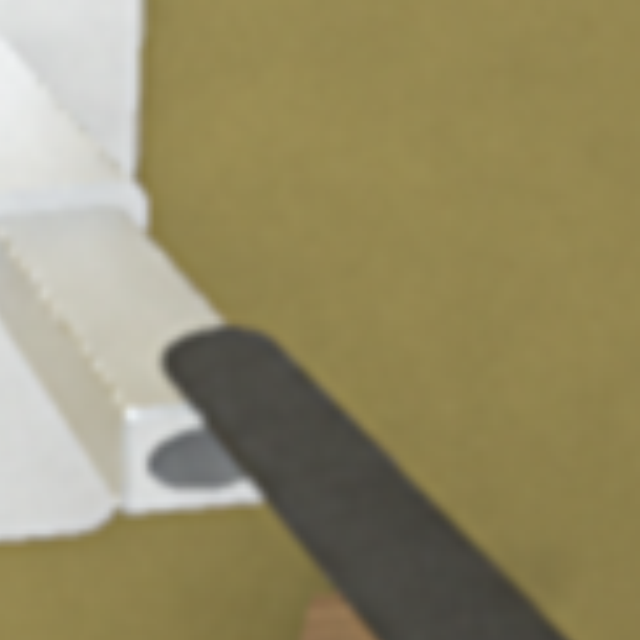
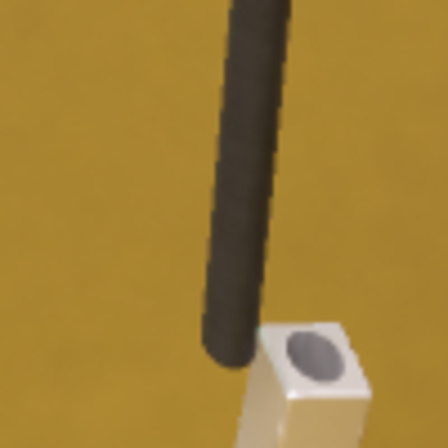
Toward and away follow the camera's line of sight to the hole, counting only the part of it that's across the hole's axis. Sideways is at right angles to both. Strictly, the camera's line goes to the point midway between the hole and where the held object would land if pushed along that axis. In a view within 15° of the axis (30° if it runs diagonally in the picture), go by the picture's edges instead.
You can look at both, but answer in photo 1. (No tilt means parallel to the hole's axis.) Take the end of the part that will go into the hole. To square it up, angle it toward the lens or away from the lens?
Toward the lens

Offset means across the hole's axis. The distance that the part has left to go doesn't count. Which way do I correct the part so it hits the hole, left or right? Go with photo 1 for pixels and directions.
left

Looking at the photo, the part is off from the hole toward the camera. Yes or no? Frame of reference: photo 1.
Yes

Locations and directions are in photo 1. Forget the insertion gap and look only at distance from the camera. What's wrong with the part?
Too close to the camera.
